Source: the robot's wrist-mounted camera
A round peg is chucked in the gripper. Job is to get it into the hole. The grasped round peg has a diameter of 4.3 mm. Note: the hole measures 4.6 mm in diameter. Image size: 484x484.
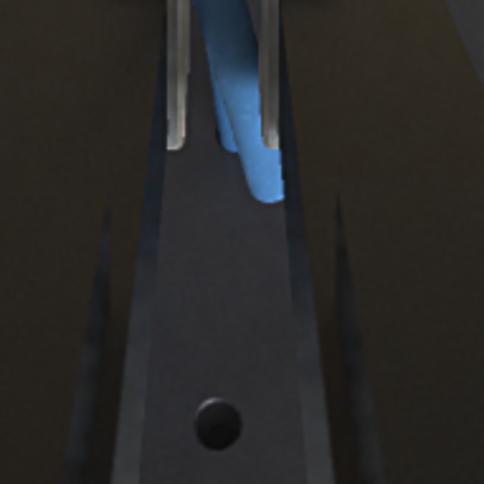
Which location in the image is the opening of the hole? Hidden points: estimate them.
[217, 424]
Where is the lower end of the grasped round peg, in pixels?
[271, 182]
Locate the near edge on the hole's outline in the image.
[220, 448]
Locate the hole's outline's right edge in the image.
[240, 420]
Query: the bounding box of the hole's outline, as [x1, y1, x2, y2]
[195, 400, 240, 448]
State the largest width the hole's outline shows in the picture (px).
48
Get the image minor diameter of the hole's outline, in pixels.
45
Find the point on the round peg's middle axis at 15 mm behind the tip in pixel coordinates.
[245, 90]
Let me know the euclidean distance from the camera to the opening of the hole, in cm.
16.5 cm
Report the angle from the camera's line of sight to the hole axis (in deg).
20
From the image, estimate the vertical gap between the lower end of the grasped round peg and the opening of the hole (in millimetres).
28.6
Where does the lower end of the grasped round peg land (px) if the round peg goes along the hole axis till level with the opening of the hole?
[284, 310]
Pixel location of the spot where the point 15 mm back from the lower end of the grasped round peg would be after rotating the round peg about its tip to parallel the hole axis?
[263, 99]
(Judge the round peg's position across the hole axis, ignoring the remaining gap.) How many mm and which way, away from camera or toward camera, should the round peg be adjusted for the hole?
10.2 mm toward the camera.
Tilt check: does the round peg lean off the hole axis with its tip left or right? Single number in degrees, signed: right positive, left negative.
5
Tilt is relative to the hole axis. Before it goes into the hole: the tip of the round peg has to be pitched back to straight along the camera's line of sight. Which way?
Away from the lens
